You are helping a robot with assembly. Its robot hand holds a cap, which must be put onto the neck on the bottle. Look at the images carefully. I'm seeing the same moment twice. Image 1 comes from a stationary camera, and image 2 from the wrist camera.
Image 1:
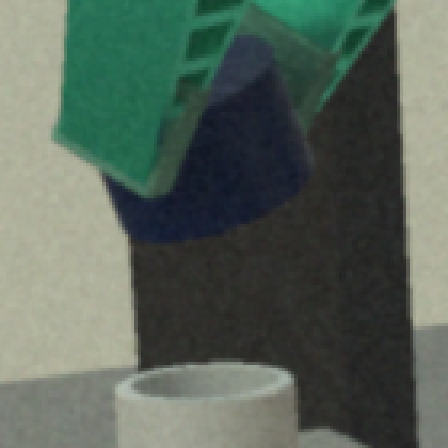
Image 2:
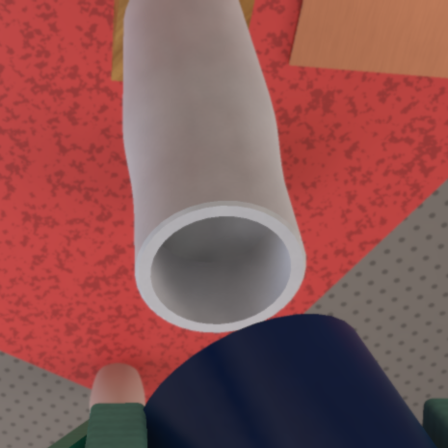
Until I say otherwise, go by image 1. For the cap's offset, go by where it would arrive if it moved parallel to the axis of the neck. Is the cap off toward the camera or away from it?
toward
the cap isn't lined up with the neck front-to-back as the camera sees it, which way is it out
forward, toward the camera
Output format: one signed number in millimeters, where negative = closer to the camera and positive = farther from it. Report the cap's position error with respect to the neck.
-3
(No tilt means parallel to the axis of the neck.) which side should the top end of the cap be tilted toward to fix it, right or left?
right
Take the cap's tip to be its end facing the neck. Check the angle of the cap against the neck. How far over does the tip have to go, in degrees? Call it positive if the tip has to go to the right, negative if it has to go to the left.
-16°
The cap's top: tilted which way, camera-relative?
Toward the camera.
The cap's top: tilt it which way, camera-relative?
Away from the camera.
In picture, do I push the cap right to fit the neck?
No
